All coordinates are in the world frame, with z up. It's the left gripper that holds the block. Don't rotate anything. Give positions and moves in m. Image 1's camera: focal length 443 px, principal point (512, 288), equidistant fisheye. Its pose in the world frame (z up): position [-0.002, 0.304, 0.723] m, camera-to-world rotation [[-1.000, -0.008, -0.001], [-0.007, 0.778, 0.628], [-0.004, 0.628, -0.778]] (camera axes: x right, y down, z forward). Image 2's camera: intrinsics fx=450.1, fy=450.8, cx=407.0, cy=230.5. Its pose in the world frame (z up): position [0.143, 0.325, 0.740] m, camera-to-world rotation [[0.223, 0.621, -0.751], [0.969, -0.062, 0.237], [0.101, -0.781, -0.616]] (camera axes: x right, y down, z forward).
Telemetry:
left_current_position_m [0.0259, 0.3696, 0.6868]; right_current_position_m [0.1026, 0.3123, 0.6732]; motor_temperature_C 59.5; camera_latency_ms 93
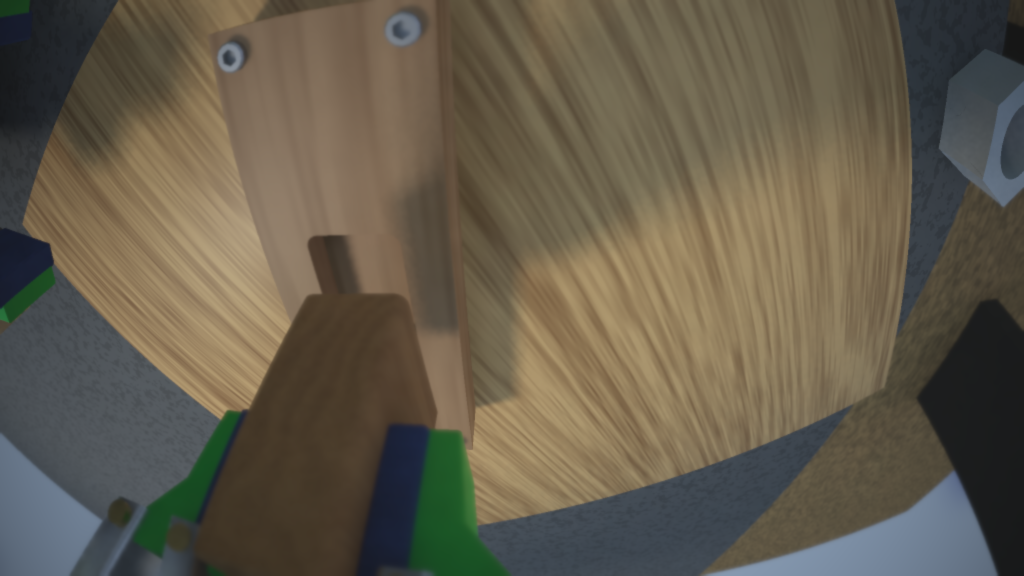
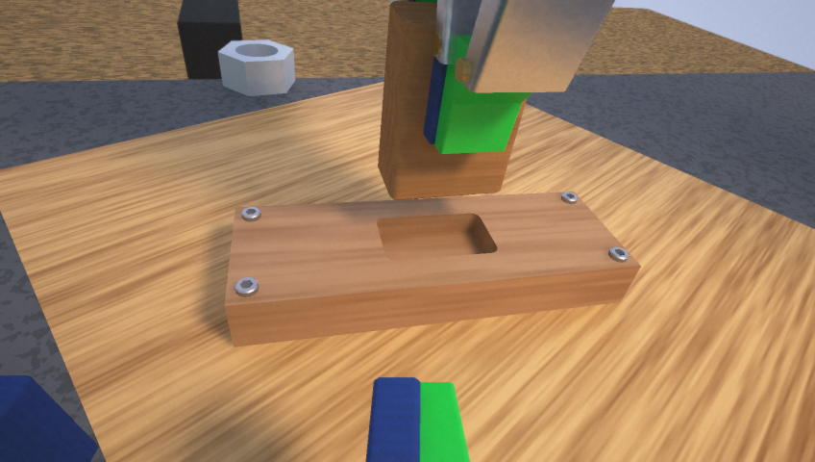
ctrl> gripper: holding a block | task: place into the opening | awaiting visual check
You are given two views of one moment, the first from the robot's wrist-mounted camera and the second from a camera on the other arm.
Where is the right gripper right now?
[0.1026, 0.3123, 0.6732]

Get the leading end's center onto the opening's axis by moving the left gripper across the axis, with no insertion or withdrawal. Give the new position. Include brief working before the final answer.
Now at [0.0259, 0.3696, 0.6868]
Move by [0.0068, 0.0000, 0.0000]
x: 0.0259 + 0.0068 = 0.0327
y: 0.3696 + 0.0000 = 0.3696
z: 0.6868 + 0.0000 = 0.6868
So: [0.0327, 0.3696, 0.6868]
